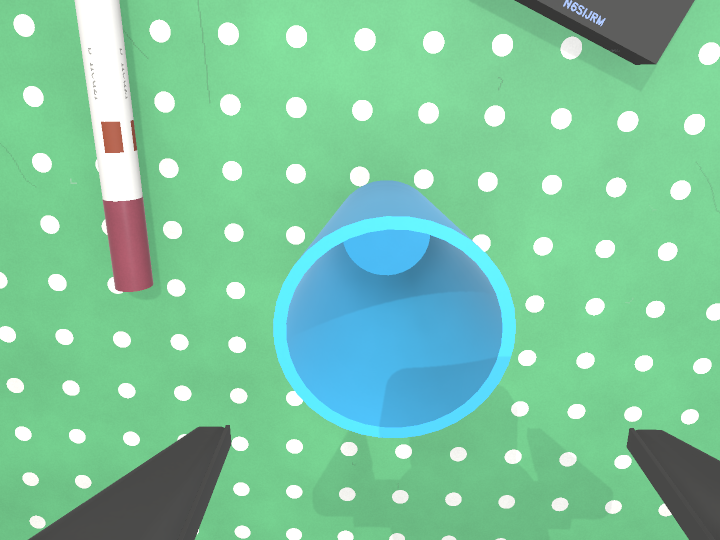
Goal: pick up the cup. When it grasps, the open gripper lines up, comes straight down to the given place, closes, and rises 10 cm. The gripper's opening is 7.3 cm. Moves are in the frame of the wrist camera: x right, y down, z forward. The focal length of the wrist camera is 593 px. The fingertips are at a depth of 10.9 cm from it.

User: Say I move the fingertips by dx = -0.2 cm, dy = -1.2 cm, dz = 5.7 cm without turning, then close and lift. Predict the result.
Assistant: It's held firmly, and lifts cleanly.

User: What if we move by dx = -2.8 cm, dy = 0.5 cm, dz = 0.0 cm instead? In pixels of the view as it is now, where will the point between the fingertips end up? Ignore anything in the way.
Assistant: [276, 463]

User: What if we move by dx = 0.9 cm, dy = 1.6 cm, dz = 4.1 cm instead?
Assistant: [442, 452]

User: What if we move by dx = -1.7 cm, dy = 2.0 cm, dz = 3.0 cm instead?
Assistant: [342, 485]
